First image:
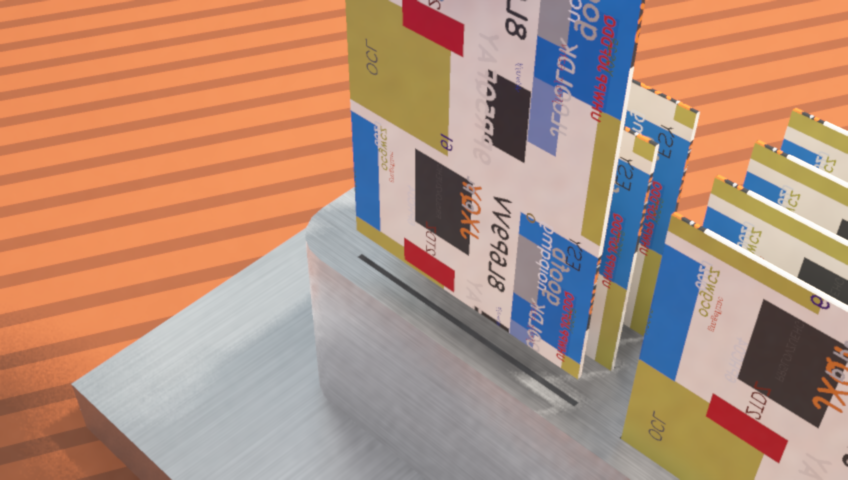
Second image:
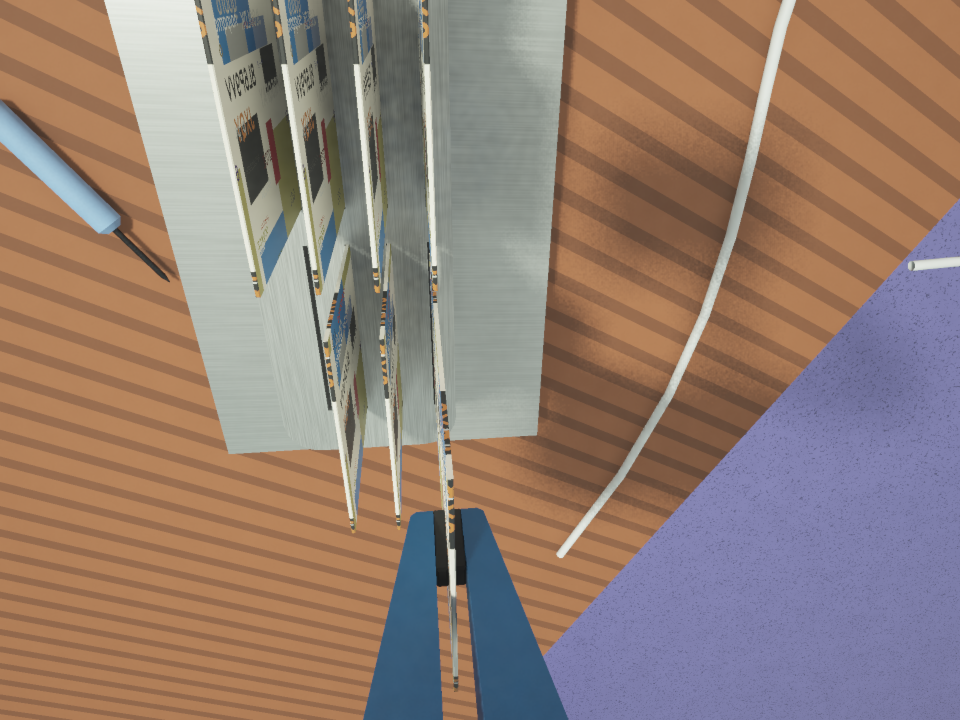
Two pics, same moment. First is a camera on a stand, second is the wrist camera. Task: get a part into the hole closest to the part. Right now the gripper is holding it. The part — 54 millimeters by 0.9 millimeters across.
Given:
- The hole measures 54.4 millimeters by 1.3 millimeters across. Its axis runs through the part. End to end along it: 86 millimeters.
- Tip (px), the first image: (461, 299)
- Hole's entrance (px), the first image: (460, 325)
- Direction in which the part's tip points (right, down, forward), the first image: [-0.01, 0.72, 0.70]
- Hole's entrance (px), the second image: (432, 329)
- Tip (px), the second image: (434, 341)
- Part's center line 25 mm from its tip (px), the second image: (438, 392)
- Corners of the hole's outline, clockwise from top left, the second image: (427, 245), (431, 245), (437, 401), (433, 402)
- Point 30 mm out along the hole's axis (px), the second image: (437, 387)
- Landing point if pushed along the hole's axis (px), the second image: (433, 329)
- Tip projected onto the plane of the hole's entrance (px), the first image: (460, 325)
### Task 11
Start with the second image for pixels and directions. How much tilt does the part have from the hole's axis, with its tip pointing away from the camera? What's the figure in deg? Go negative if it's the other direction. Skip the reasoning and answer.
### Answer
0.1
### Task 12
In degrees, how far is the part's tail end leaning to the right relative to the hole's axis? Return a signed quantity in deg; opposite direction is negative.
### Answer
0.0
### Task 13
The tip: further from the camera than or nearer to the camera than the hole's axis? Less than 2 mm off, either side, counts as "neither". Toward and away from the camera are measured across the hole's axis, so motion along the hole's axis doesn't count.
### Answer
neither
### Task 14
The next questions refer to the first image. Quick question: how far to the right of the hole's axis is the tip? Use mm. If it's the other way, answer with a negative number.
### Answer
-0.1
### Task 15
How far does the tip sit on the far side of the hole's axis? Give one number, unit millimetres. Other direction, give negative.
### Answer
-0.1
